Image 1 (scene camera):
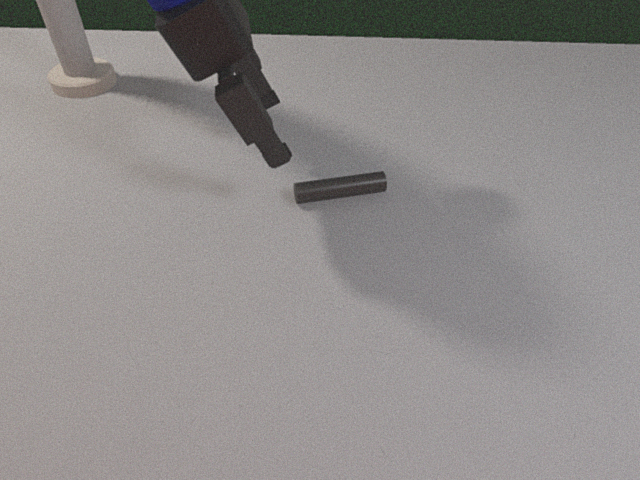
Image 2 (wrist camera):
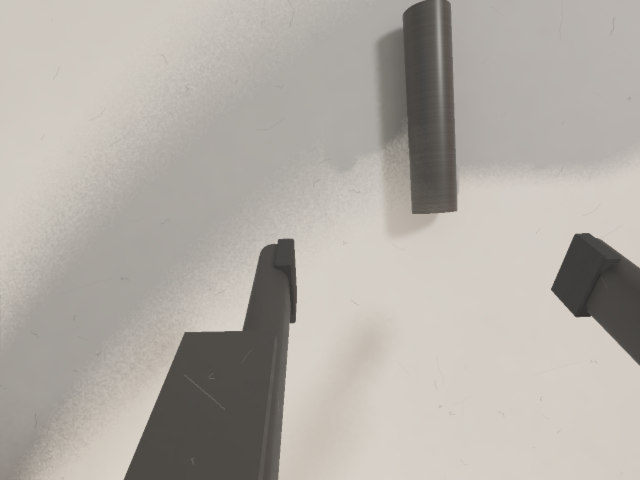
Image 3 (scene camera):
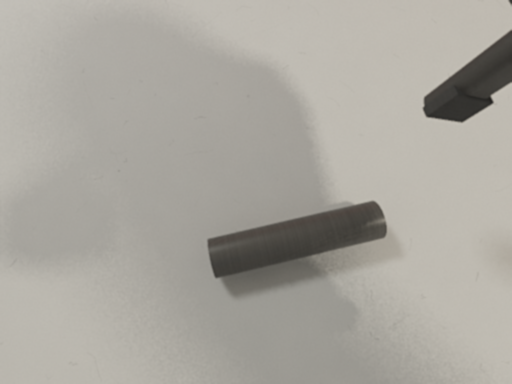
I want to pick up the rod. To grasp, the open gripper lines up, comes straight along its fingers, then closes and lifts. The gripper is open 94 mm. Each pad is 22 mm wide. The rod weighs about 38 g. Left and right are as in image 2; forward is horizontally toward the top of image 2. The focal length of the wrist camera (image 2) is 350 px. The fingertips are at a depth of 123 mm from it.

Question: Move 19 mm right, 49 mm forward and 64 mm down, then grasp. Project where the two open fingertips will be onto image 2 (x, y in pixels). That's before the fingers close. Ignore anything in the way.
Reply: [339, 152] and [519, 149]

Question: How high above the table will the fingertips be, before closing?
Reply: 12 mm

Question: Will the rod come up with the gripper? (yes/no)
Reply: yes

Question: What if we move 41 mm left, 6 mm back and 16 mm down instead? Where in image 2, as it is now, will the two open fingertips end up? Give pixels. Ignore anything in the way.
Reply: [194, 276] and [430, 271]

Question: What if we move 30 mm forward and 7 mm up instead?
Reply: [293, 179] and [583, 174]

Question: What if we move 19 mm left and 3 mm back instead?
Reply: [242, 277] and [508, 272]

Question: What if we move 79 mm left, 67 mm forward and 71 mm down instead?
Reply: [152, 117] and [329, 115]

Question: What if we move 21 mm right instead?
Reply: [356, 267] and [620, 262]

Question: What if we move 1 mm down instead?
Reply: [296, 267] and [558, 262]

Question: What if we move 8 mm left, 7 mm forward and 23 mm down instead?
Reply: [278, 241] and [503, 237]
